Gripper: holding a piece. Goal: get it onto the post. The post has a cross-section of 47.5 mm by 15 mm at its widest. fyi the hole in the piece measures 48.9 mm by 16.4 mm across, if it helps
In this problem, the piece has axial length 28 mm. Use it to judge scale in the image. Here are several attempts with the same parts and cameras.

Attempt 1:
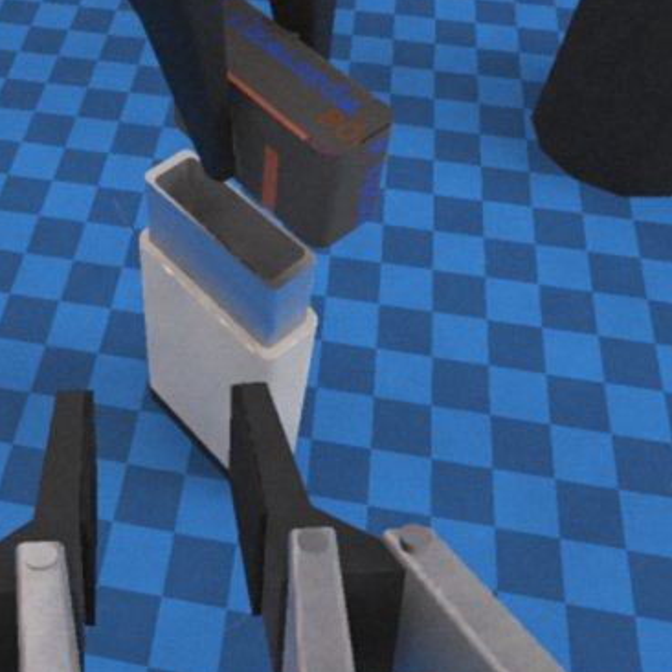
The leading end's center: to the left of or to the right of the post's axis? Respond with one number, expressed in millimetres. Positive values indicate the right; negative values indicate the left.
9.1
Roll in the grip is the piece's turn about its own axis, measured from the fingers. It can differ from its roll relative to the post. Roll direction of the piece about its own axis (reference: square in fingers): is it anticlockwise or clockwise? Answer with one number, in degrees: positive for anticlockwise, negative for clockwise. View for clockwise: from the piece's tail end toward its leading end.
-3
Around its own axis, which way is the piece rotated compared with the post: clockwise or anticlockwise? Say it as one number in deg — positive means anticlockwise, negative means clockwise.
-3
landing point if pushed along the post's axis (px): (265, 214)

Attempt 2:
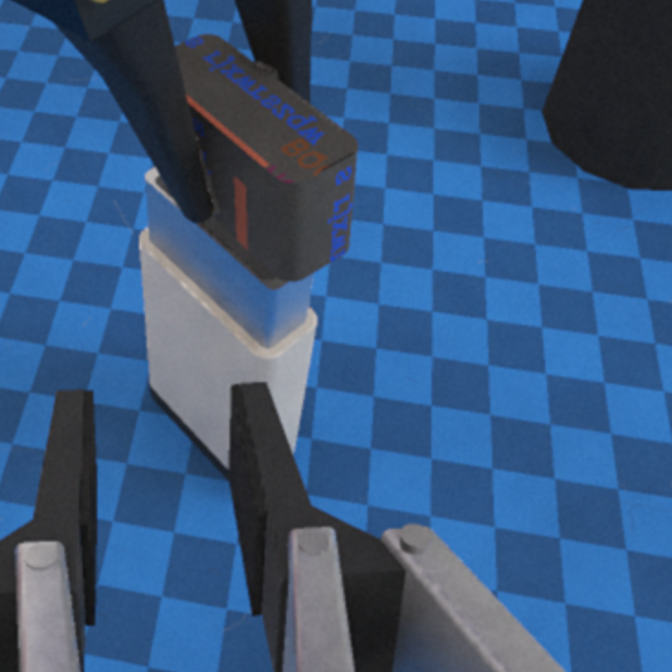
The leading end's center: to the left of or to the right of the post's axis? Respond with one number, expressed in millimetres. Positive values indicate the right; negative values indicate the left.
4.8
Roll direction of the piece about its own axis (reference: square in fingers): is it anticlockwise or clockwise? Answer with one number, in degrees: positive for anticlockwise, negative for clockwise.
-5
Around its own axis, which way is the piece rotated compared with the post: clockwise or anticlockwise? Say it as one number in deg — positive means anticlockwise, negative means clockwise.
-6
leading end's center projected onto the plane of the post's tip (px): (246, 234)

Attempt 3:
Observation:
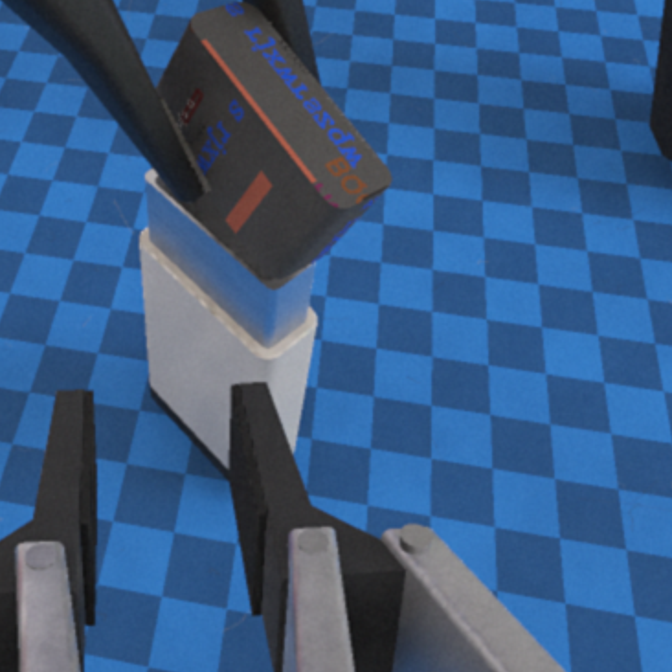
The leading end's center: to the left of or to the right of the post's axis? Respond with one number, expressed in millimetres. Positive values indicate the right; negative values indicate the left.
1.4
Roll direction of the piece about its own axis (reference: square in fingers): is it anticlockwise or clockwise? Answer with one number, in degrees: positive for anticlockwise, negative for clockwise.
-6
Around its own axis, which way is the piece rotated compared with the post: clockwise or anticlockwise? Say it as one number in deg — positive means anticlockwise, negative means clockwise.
-3
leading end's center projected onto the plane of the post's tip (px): (232, 224)

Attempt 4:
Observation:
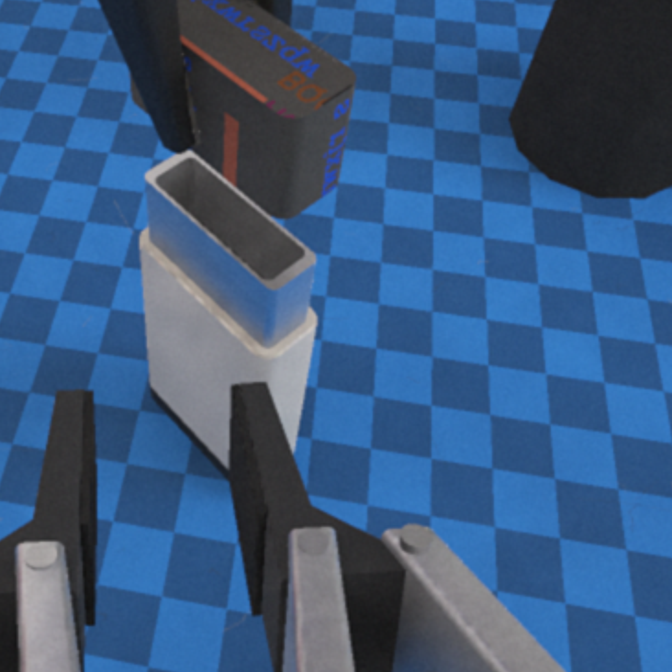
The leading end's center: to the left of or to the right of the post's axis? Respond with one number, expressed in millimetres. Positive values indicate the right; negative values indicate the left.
0.0
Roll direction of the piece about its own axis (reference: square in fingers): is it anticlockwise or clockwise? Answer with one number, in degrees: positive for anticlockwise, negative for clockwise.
0
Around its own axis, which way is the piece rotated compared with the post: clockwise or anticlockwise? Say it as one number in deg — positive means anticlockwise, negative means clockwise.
0
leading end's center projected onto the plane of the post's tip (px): (227, 215)

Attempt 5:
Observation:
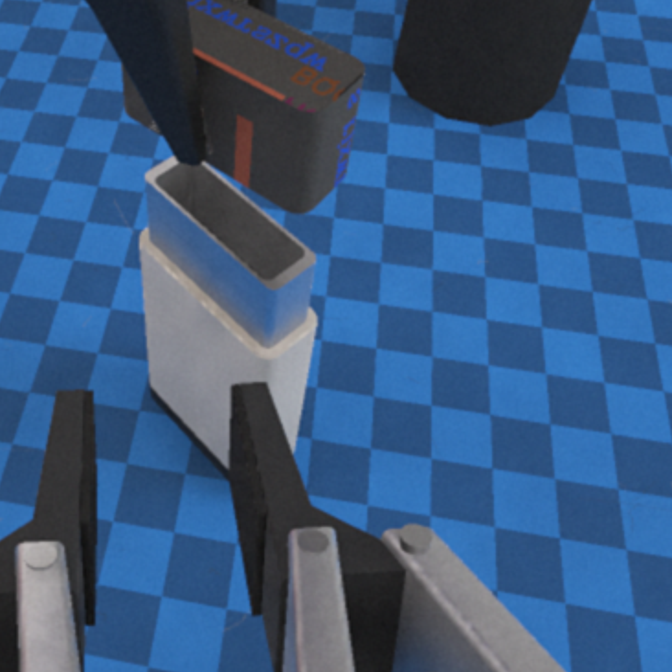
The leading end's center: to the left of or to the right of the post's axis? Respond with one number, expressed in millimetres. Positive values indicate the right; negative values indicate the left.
0.3
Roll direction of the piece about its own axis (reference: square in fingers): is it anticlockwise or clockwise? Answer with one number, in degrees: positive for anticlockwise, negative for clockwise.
-7
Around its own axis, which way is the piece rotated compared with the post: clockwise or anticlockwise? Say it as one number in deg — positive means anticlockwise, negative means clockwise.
9
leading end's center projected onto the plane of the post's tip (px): (228, 214)

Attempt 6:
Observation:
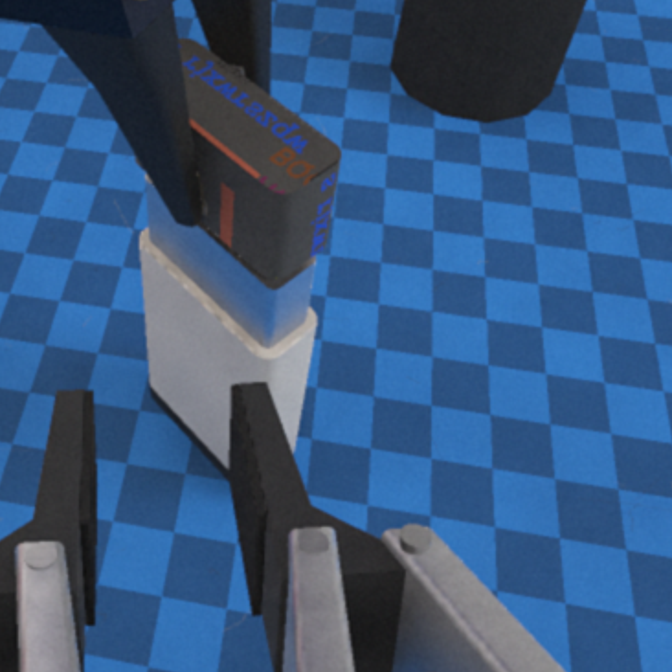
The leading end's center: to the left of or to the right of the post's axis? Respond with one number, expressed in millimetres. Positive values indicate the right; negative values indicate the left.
-0.3
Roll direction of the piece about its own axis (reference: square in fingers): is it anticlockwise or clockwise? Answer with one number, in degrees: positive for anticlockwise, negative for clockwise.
-17
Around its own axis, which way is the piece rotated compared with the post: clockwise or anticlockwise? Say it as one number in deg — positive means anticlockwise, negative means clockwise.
0
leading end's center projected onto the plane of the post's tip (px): (226, 214)

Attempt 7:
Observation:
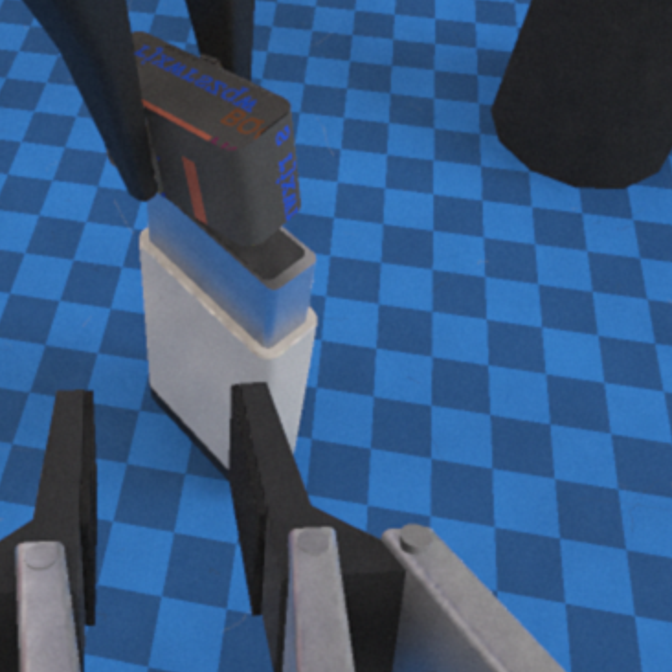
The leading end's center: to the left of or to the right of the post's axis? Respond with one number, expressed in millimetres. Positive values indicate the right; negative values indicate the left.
-6.6
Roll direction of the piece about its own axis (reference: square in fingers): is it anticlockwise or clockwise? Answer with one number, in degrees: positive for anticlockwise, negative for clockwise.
3
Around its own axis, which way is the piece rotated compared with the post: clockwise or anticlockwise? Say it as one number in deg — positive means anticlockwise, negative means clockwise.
4
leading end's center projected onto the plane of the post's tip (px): (200, 202)

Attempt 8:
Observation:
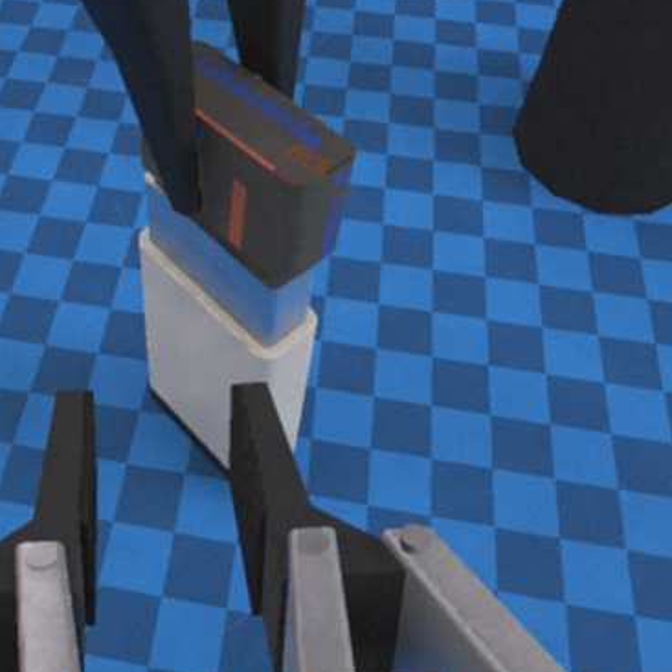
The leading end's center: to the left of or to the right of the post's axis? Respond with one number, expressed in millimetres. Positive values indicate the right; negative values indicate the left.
1.6
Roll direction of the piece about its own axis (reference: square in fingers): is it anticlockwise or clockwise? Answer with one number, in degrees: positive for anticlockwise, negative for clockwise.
0
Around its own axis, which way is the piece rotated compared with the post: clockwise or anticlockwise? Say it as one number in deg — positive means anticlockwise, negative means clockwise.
0
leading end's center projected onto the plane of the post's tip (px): (233, 221)
